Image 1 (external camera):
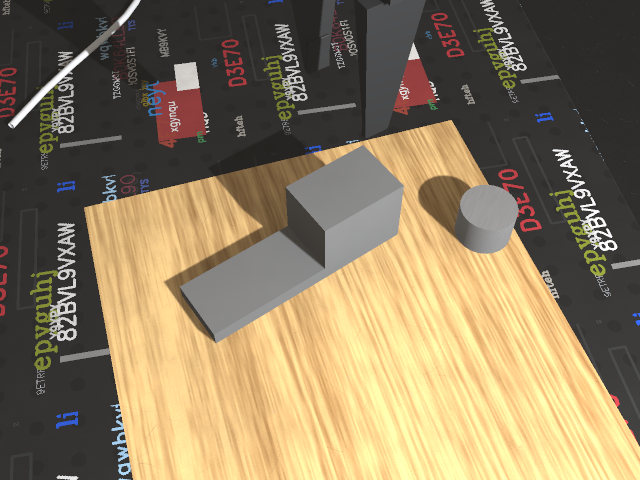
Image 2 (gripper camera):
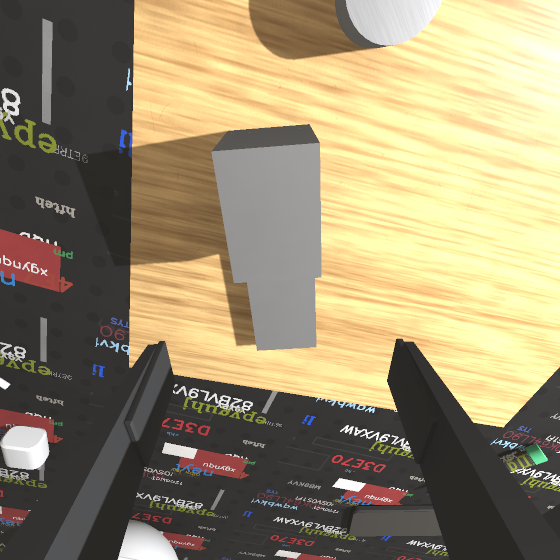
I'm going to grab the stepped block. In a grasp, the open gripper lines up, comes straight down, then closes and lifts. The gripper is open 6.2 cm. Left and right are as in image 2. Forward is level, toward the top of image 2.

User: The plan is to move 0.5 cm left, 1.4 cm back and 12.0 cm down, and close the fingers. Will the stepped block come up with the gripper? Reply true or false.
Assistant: true

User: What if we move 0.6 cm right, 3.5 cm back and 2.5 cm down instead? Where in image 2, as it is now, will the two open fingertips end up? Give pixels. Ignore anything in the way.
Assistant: (217, 379) and (373, 377)

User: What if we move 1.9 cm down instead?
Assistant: (186, 319) and (374, 317)

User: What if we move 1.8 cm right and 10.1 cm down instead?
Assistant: (255, 223) and (372, 222)

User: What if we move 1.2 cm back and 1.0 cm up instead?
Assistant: (169, 421) and (395, 418)
